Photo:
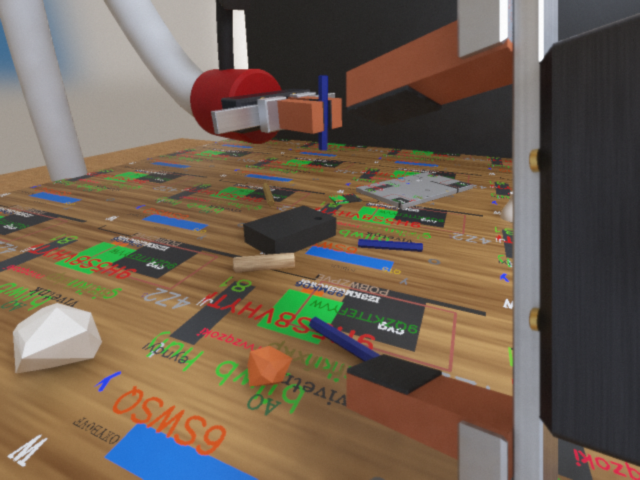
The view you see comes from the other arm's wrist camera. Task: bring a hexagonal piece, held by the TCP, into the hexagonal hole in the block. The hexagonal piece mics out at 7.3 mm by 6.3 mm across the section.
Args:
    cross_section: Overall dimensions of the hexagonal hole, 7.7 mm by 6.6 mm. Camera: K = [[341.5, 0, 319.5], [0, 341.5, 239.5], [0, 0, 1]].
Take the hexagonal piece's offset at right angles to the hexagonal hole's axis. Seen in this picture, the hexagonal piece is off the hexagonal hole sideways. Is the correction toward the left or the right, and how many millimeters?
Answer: Toward the left, 3.2 mm
